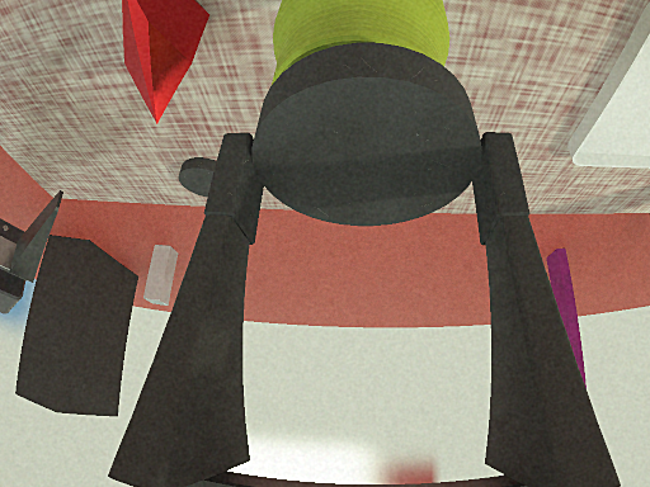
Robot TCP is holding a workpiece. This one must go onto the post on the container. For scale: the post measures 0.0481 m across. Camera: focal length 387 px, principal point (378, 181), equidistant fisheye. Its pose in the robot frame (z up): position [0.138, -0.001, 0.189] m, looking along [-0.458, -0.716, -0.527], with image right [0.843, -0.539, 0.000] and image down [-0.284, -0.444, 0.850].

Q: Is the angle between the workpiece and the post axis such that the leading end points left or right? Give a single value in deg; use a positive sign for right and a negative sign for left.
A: -1
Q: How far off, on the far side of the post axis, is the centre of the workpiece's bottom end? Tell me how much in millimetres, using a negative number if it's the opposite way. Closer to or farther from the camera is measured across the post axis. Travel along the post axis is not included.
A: -1
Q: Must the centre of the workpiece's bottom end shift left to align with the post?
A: Yes
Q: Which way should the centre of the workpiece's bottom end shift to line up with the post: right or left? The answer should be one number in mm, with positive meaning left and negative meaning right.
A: 3
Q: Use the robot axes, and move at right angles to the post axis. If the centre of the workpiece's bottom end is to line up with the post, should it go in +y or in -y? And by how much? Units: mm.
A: 0 mm
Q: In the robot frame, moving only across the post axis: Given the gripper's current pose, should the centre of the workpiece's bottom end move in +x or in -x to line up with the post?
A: -x
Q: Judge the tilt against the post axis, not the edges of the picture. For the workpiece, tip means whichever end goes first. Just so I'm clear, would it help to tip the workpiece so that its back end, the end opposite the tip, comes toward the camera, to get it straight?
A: No
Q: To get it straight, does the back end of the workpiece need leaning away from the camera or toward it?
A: Away from the camera
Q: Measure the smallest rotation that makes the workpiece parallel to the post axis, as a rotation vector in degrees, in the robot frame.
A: [3, -4, 0]
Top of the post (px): (357, 108)
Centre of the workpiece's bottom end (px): (366, 131)
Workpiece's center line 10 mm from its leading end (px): (367, 162)
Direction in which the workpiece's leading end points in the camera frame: [-0.03, -0.80, 0.59]
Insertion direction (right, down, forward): [0.00, -0.85, 0.53]
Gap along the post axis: 9 mm
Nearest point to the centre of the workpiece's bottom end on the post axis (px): (356, 134)
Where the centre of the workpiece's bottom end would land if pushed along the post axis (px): (367, 105)
